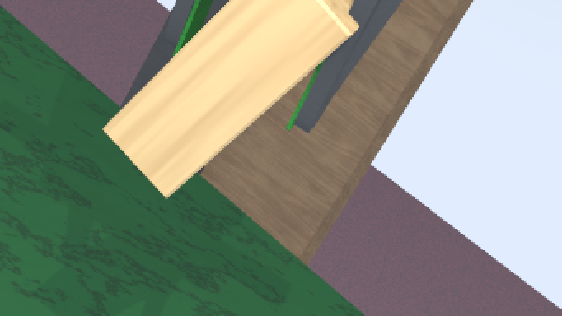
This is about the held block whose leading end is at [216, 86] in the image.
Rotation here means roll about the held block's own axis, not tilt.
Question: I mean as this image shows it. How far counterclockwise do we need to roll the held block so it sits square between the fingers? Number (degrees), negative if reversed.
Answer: 19
